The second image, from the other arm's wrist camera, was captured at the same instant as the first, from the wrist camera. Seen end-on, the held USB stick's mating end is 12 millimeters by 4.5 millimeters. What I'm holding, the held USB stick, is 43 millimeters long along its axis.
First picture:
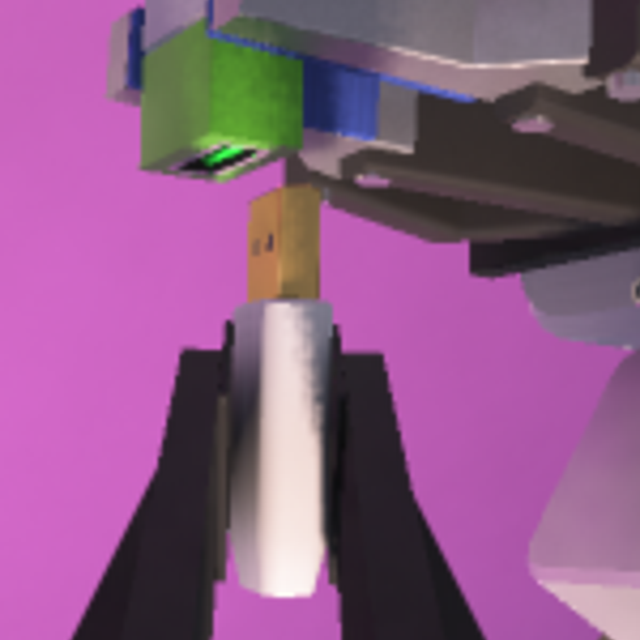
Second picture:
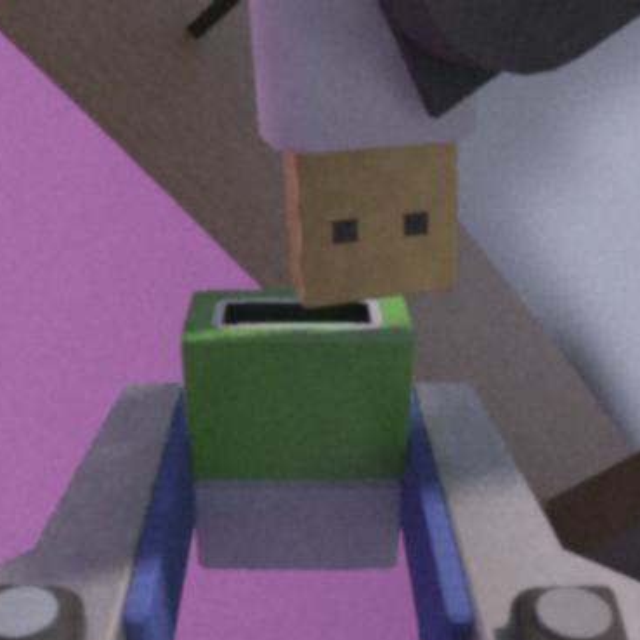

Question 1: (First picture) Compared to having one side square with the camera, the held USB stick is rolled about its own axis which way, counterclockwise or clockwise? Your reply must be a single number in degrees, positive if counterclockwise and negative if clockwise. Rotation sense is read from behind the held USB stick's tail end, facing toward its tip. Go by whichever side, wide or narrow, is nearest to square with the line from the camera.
-18

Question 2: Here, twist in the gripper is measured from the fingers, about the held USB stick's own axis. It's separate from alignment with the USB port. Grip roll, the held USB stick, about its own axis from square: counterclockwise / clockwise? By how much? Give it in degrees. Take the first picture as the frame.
Clockwise, 18°

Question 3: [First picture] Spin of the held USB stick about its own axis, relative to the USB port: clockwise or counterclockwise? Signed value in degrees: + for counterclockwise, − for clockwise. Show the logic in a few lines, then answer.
Across its tip, its midline runs from (264, 192) to (303, 195)
Matched to the USB port, that would run from (265, 192) to (301, 196)
So it's rolled about 12° counterclockwise
Final answer: +12

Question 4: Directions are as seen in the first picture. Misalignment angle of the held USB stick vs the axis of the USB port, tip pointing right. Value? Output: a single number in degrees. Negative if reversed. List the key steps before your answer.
Tip at (284, 194)
30 mm back along its center line: (278, 470)
If it were straight, that would be at (277, 470)
The difference has a component of 0.7 px right
At about 9.29 px/mm, that's 0.7 / 9.29 = 0.1 mm
Its tail end leans asin(0.1 / 30) = 0° that way
Final answer: 0

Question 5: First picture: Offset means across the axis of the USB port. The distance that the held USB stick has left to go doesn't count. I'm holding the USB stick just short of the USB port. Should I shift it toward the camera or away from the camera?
I should shift it away from the camera.

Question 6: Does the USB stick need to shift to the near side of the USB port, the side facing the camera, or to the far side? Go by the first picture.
far

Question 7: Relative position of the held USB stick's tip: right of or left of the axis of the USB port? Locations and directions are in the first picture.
Right

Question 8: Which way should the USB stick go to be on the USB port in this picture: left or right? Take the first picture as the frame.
left
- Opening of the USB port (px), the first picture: (218, 160)
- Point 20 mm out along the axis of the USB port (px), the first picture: (213, 339)
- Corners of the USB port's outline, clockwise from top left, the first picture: (174, 168), (224, 144), (264, 151), (212, 174)
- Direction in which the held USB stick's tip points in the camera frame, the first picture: [0.02, -1.00, 0.02]
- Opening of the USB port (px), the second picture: (297, 313)
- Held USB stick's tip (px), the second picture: (373, 288)
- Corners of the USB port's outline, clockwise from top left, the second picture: (225, 302), (368, 302), (373, 325), (221, 325)
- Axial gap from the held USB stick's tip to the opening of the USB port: 4.3 mm
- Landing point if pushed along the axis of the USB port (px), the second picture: (371, 339)
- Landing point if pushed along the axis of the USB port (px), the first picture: (284, 155)

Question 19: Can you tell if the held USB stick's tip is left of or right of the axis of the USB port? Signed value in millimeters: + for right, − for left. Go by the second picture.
+6.1

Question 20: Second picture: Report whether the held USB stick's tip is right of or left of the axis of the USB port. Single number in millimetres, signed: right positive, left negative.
+6.1
